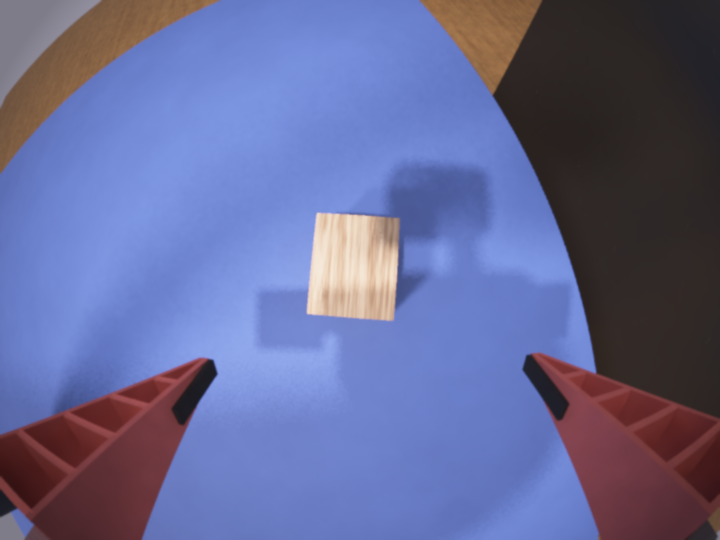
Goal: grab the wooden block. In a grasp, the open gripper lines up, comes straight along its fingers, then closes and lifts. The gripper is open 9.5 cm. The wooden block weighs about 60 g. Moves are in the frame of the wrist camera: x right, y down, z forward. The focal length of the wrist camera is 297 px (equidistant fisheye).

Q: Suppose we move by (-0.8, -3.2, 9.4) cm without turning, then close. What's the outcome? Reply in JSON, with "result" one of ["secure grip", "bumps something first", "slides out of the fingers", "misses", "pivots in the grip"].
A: {"result": "secure grip"}

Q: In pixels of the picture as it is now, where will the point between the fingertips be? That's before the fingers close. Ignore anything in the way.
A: (350, 265)
